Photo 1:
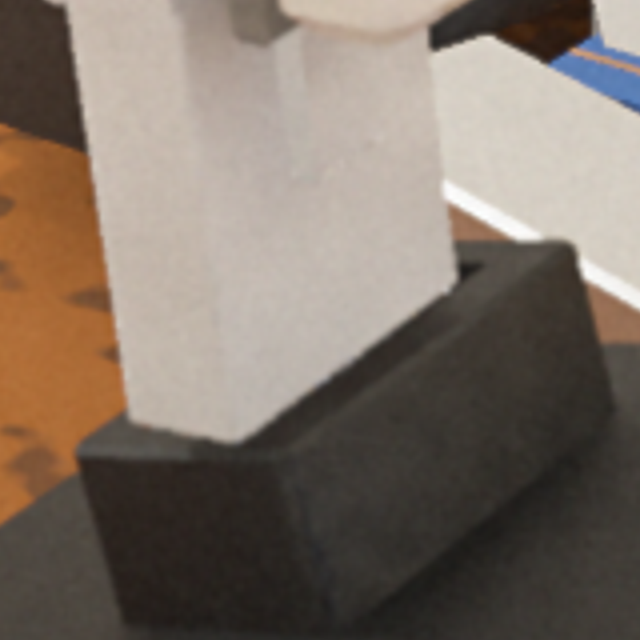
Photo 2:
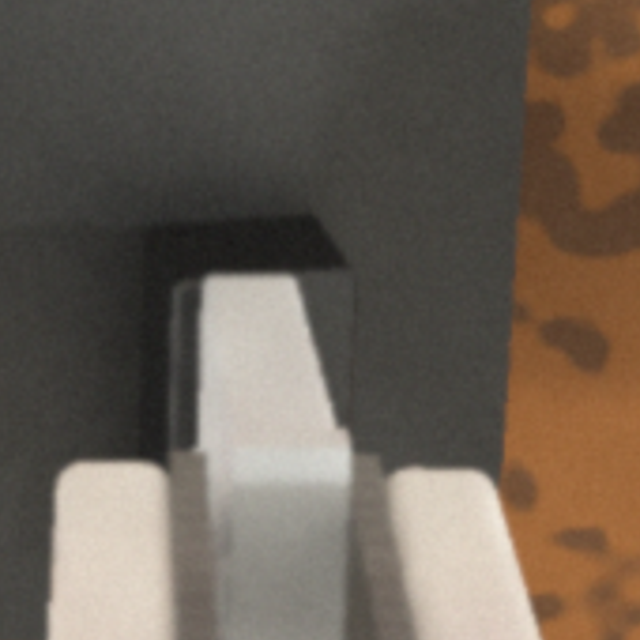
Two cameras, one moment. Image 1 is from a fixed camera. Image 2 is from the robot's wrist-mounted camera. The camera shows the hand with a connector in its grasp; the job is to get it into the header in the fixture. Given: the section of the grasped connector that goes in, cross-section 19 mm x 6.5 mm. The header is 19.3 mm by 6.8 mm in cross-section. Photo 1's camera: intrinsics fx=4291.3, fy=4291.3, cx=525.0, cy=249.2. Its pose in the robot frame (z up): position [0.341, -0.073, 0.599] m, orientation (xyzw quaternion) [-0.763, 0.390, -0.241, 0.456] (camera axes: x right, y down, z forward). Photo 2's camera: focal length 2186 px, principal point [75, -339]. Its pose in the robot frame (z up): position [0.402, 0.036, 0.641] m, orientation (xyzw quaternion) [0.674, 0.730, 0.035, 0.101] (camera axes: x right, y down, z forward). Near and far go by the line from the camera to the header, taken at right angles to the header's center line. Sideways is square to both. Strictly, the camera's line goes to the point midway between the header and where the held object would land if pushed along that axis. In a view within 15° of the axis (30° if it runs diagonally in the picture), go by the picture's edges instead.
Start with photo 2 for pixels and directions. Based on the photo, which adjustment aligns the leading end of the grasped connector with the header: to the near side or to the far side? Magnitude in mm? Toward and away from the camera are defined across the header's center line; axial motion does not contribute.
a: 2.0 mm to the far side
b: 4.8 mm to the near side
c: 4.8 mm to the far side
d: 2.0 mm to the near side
c
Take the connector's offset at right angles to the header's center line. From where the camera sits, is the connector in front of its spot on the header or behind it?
in front
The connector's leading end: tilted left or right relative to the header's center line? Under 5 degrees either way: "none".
Right
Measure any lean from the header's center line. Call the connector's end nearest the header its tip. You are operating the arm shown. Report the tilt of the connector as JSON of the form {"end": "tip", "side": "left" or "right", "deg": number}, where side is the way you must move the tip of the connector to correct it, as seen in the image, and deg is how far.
{"end": "tip", "side": "left", "deg": 8}
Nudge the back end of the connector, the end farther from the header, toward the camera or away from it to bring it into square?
Away from it
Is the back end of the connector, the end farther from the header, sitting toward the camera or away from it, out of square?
Toward the camera
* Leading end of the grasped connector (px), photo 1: [298, 352]
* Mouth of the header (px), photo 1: [329, 338]
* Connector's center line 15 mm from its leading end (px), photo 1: [259, 63]
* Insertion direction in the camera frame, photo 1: [0.23, 0.92, 0.31]
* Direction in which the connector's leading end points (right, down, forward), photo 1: [0.10, 0.91, 0.40]
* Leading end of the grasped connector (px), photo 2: [245, 399]
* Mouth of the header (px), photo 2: [262, 446]
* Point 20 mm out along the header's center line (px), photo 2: [348, 616]
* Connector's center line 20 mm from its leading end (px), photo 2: [279, 568]
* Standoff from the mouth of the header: 1.3 mm
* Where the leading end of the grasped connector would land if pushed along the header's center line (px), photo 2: [240, 390]
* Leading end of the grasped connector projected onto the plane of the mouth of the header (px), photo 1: [304, 376]
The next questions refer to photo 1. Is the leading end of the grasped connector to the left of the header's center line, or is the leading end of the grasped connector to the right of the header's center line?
Left
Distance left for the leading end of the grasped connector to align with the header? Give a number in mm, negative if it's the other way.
-1.7
